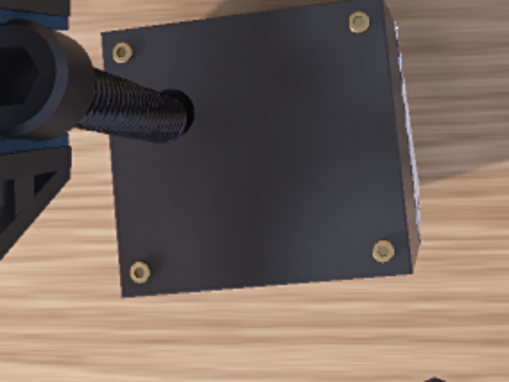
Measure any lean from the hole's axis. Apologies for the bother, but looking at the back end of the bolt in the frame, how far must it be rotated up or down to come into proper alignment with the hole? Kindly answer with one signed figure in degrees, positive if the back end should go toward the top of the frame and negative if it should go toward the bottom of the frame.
-5°
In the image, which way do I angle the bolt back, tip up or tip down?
Tip up
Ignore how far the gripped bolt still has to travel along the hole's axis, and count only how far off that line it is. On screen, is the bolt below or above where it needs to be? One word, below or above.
below
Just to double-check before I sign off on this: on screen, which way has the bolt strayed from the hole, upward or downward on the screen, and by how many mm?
Downward, 1.4 mm
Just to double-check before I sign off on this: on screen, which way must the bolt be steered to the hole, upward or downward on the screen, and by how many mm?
Upward, 1.4 mm
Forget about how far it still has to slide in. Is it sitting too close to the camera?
Yes
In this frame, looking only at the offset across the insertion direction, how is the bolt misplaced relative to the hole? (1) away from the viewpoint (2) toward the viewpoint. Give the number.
2
